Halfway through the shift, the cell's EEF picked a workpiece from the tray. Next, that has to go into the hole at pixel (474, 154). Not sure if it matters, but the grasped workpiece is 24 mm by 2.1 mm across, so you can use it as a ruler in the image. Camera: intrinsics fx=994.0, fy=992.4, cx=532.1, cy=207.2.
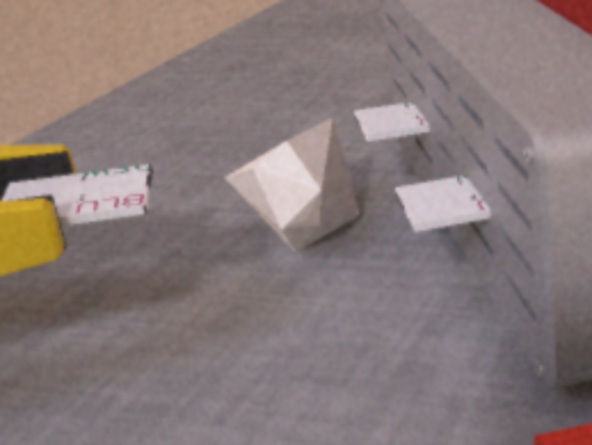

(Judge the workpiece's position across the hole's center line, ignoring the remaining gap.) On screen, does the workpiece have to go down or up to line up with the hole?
Down

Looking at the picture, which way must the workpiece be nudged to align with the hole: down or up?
Down

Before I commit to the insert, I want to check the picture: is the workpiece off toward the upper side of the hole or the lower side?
It's off toward the upper side in the picture.
